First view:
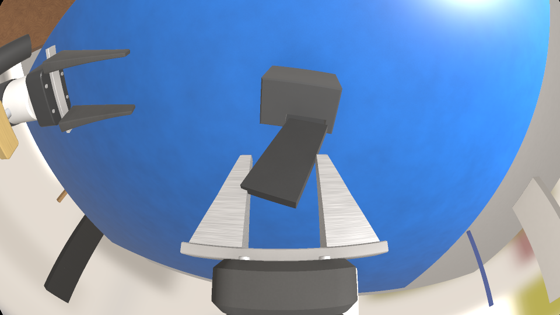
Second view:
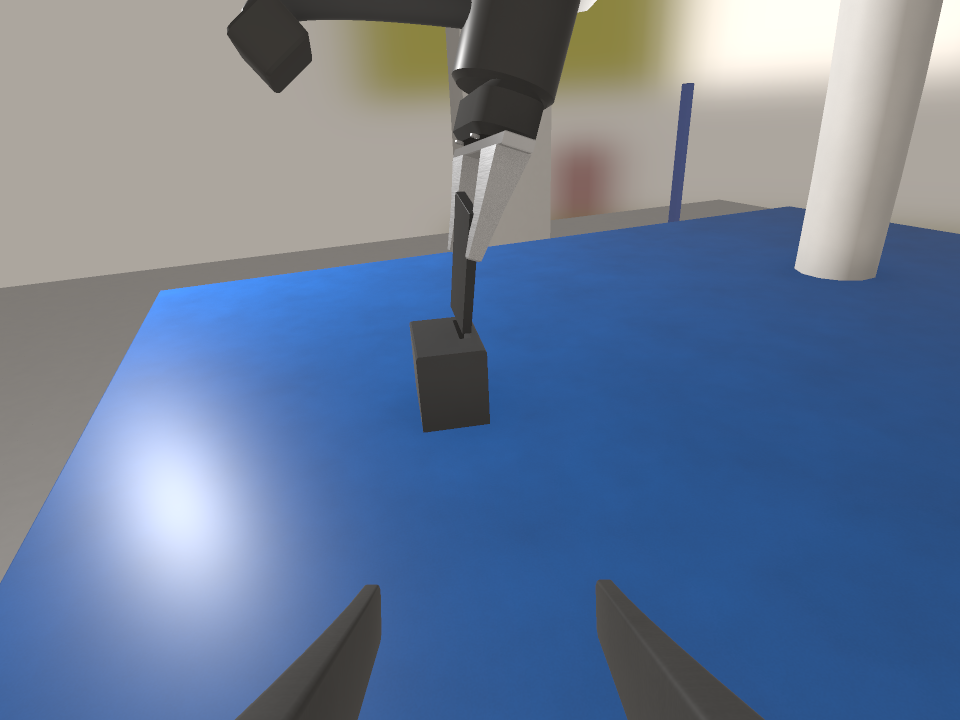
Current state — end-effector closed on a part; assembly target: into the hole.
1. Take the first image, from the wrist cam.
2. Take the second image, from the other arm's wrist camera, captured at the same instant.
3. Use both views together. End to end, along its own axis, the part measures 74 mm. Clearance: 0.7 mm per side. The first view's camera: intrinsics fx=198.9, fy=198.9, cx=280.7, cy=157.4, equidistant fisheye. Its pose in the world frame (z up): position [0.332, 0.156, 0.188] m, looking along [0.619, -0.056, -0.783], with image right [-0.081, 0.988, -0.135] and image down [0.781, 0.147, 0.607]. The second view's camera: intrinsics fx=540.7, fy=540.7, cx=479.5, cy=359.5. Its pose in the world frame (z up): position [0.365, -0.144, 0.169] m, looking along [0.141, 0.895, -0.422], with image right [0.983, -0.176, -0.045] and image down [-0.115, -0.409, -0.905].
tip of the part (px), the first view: (308, 124)
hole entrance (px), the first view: (305, 120)
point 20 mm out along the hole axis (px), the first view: (304, 133)
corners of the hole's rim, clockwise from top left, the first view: (286, 113), (326, 120), (324, 127), (285, 121)
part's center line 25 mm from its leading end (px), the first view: (298, 142)
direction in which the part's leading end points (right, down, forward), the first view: [0.37, -0.61, 0.70]
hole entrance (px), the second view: (461, 328)
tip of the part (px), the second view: (460, 319)
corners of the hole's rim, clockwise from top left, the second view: (452, 320), (463, 319), (471, 337), (459, 339)
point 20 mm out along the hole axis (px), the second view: (459, 297)
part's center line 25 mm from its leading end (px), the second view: (462, 283)
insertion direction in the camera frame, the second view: [0.05, 0.91, 0.42]
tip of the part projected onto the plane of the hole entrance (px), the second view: (461, 327)
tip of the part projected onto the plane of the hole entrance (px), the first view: (308, 121)
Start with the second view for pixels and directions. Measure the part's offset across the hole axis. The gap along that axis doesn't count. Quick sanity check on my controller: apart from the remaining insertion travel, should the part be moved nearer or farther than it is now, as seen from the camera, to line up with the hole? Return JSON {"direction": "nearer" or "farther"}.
{"direction": "nearer"}
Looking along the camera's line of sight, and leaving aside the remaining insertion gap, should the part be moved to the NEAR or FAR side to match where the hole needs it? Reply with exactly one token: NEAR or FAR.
NEAR
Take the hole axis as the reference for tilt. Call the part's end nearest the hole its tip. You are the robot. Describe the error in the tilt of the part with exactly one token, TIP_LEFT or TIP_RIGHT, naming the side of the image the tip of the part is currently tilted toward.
TIP_LEFT
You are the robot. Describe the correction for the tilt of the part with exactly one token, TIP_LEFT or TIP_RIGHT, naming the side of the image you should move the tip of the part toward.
TIP_RIGHT
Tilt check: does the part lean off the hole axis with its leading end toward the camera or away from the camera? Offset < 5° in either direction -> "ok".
away
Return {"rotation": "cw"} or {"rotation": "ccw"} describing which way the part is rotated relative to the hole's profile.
{"rotation": "ccw"}
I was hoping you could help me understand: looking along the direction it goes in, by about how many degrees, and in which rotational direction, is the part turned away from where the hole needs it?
6° counterclockwise
